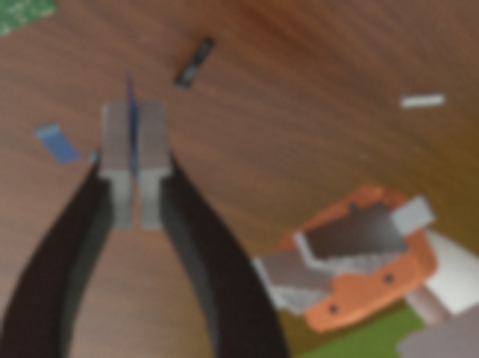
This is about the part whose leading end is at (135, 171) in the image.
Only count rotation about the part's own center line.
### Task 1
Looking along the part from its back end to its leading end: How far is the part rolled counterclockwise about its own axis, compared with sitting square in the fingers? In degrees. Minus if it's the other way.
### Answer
8.7
